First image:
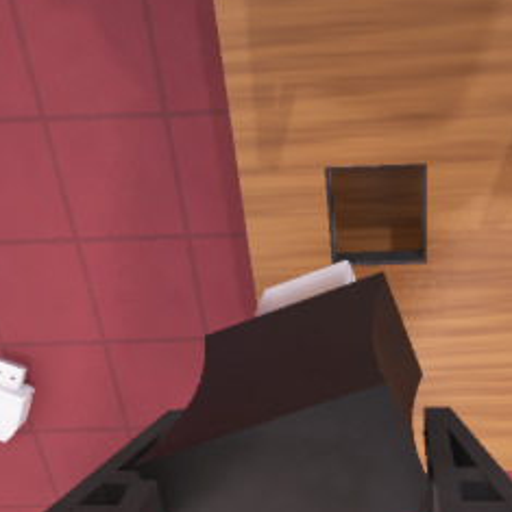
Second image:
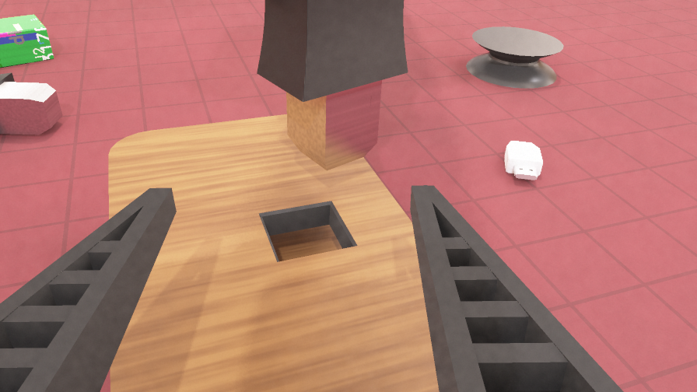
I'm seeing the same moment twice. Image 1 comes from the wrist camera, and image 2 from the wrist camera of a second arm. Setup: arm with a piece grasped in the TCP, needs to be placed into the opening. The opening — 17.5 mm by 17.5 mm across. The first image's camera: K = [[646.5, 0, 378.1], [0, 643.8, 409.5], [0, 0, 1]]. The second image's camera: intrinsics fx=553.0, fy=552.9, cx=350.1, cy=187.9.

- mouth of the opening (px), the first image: (377, 217)
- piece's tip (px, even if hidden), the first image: (324, 305)
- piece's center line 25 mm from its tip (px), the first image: (314, 366)
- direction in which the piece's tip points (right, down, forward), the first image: [-0.01, -0.51, 0.86]
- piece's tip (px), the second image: (331, 153)
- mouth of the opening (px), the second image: (306, 229)
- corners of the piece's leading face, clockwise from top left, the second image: (299, 151), (336, 138), (364, 156), (326, 170)
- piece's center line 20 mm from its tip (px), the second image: (333, 78)
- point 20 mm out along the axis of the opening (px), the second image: (306, 156)
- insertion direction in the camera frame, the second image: [-0.04, 0.83, 0.55]
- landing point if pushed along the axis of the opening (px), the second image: (330, 192)
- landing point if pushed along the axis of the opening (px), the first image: (328, 284)
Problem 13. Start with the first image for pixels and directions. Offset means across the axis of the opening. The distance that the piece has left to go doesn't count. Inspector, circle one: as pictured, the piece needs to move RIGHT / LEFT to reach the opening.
Right
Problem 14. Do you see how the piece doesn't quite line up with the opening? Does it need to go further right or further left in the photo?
It needs to go further right.
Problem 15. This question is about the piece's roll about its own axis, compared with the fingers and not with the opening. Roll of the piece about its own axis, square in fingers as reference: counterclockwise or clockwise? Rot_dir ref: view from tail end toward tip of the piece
counterclockwise
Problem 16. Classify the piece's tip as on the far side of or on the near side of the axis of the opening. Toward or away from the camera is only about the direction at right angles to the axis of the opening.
far side
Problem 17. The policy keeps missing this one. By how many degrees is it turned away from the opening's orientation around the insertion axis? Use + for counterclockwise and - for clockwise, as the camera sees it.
18°
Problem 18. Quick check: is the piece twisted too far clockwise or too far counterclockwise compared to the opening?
counterclockwise
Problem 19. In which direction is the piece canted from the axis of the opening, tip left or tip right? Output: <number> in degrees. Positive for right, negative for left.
0
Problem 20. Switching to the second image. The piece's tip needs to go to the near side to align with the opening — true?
yes
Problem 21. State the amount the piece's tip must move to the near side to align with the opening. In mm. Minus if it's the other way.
15.5
